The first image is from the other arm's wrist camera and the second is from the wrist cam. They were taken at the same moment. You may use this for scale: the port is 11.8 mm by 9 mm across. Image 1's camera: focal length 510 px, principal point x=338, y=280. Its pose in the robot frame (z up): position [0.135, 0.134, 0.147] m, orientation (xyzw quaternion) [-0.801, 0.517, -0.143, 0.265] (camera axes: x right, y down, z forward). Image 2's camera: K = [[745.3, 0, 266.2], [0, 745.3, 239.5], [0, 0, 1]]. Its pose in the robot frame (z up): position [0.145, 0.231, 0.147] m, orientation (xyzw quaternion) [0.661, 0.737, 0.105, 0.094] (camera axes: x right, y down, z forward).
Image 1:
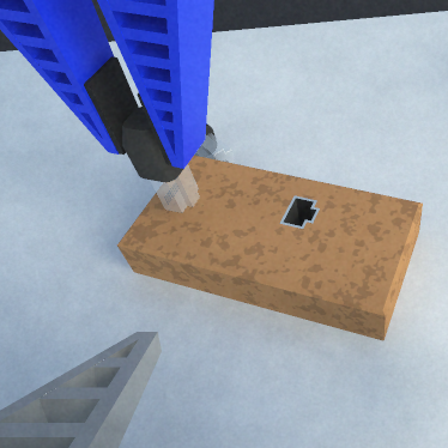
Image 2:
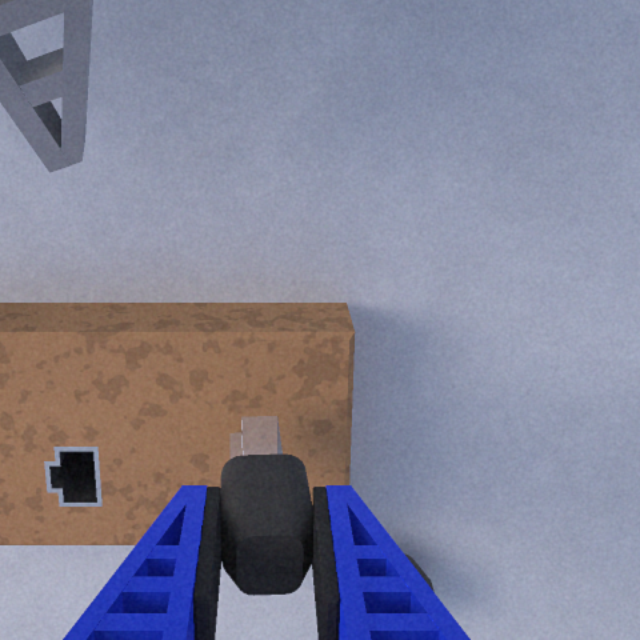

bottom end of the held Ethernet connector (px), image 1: x=182, y=199
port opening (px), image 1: x=298, y=212
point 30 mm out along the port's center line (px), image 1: x=287, y=143
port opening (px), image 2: x=78, y=477
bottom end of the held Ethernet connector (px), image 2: x=259, y=443
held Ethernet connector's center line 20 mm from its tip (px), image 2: x=265, y=510
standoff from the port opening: 7.7 mm
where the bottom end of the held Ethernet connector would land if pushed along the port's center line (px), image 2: x=259, y=422
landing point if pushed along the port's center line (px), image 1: x=189, y=215
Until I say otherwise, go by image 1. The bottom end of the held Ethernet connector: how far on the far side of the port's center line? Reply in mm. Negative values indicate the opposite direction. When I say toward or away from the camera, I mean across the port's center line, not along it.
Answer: 11.8
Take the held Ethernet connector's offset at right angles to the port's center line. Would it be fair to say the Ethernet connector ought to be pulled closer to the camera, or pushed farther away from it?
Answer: pulled
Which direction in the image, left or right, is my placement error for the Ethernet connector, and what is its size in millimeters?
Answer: Left, 36.5 mm
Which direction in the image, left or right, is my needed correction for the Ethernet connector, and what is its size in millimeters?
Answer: Right, 36.5 mm
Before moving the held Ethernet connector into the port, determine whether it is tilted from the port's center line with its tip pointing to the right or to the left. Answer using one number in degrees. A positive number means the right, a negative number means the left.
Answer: 2.6
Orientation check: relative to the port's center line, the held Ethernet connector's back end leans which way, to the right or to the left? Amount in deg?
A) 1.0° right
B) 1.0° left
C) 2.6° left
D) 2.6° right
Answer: C
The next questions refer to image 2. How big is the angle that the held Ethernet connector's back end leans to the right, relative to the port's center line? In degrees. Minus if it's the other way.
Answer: 3.0
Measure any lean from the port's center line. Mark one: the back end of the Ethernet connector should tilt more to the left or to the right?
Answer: left
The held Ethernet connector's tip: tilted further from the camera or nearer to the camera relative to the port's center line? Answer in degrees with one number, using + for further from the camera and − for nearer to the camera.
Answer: 0.9
